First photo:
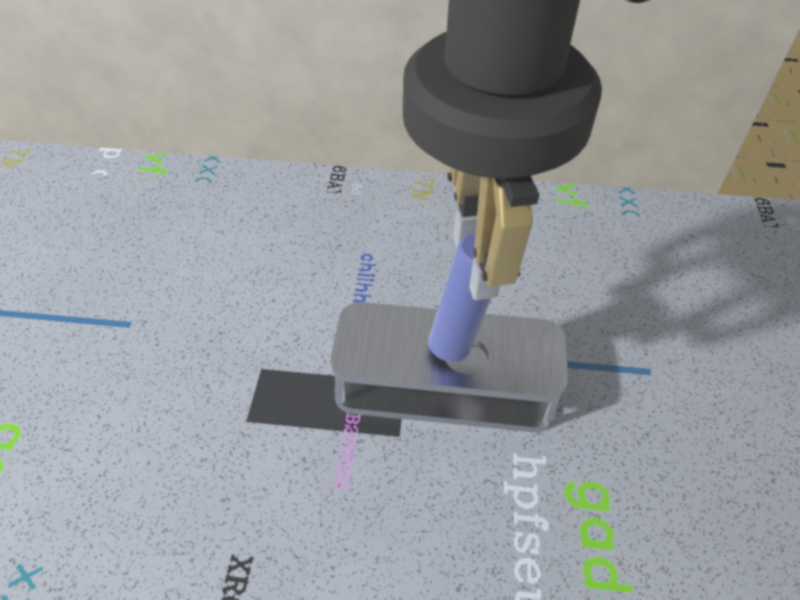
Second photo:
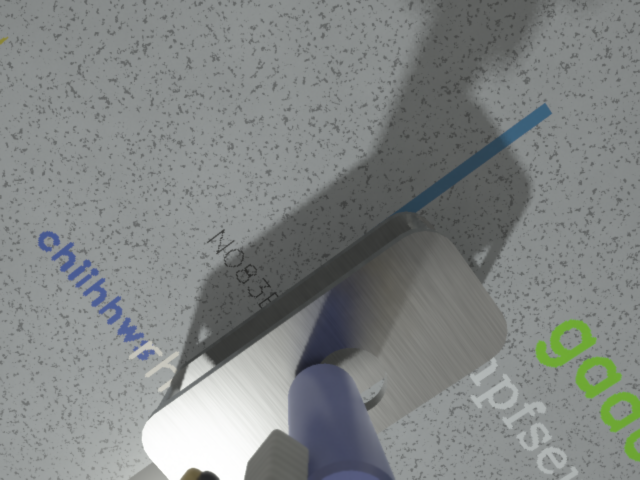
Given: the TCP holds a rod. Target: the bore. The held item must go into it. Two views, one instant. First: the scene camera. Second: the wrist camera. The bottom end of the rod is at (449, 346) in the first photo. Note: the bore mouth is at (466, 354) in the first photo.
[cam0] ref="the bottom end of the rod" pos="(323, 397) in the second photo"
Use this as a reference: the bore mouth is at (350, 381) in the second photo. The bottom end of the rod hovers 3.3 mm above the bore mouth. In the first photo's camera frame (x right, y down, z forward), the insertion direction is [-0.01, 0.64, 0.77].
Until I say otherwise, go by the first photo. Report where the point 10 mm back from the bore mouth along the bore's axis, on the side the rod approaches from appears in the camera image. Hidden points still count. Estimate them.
(468, 344)

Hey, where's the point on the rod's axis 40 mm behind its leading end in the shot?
(465, 299)

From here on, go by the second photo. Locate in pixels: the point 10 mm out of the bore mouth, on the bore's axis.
(352, 395)

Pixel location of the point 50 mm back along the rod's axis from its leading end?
(336, 462)

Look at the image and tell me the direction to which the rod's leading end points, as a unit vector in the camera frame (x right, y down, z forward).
[-0.07, -0.05, 1.00]

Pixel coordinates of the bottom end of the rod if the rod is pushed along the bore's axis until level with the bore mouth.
(323, 392)

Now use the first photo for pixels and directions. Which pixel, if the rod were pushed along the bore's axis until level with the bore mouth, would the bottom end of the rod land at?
(448, 349)

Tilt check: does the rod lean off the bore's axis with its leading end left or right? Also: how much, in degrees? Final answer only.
left, 8°

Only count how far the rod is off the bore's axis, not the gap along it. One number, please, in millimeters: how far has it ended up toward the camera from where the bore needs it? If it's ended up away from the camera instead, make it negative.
-1.9 mm

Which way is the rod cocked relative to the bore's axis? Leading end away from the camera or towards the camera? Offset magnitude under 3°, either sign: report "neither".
towards

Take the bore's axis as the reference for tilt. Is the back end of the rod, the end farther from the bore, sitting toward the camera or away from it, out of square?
Away from it

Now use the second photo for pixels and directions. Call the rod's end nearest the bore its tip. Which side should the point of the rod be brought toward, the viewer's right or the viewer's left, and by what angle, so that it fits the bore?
The viewer's right, 5°
